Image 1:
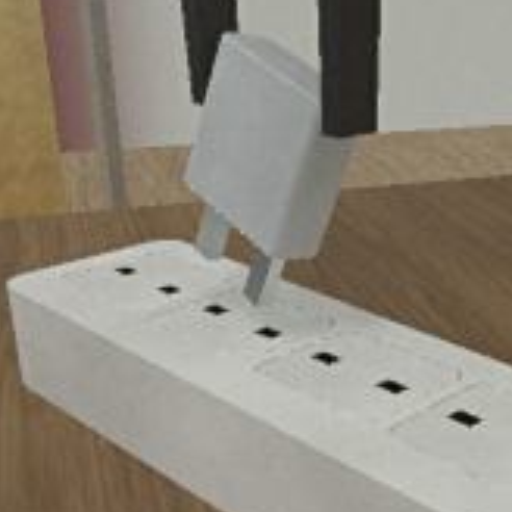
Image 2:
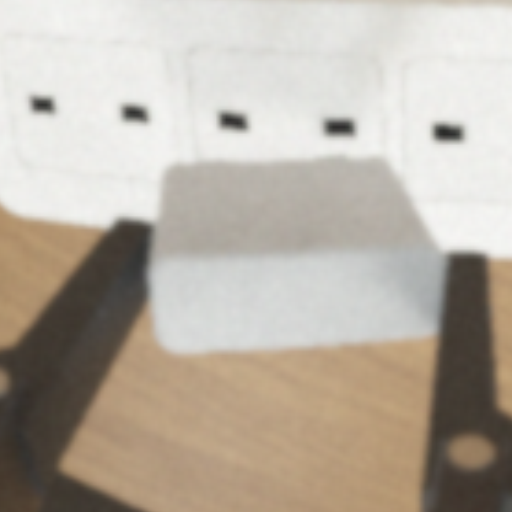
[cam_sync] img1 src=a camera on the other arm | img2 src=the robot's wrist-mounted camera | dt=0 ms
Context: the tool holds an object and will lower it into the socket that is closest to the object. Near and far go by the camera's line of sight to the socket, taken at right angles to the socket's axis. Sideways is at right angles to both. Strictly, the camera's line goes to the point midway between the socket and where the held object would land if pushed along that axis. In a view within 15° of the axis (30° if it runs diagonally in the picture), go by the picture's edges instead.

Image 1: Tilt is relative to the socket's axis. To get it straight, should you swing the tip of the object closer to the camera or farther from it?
closer
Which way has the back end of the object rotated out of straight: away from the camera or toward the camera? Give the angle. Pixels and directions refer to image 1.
Toward the camera, 9°
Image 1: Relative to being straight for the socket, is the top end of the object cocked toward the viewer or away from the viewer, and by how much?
Toward the viewer, 9°
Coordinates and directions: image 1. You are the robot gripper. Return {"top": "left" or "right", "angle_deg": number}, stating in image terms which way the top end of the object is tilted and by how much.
{"top": "right", "angle_deg": 18}
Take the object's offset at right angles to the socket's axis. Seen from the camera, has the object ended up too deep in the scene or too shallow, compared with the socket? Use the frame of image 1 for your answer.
Too shallow
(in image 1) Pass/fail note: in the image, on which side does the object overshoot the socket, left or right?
Left
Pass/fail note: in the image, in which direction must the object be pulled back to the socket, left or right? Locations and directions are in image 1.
Right
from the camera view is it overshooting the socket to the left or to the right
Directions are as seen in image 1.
to the left
